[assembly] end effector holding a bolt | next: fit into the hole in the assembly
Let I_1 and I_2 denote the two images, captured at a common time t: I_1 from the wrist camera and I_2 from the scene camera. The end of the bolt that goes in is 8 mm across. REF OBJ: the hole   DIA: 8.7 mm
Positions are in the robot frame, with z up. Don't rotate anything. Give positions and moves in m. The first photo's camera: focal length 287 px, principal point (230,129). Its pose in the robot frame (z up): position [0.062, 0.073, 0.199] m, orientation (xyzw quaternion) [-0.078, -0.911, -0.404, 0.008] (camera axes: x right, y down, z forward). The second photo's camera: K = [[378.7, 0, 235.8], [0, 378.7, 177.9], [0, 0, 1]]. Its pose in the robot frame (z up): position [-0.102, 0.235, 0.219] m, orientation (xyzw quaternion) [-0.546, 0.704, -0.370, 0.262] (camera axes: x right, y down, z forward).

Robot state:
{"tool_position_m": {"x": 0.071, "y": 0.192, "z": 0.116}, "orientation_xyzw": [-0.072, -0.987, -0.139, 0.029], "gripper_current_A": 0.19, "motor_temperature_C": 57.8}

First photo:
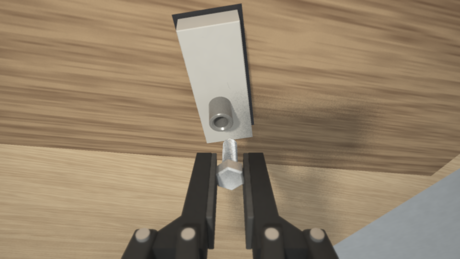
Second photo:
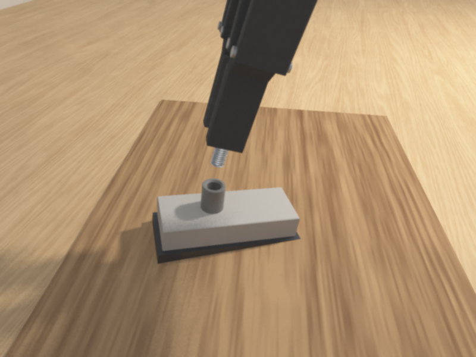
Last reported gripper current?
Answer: 0.19 A
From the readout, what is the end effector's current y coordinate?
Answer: 0.192
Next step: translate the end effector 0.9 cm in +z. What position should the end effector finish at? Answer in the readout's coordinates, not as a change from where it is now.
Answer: {"x": 0.071, "y": 0.192, "z": 0.125}
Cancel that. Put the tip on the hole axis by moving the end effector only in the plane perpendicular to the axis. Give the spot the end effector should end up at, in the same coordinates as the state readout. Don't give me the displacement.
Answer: {"x": 0.075, "y": 0.191, "z": 0.116}
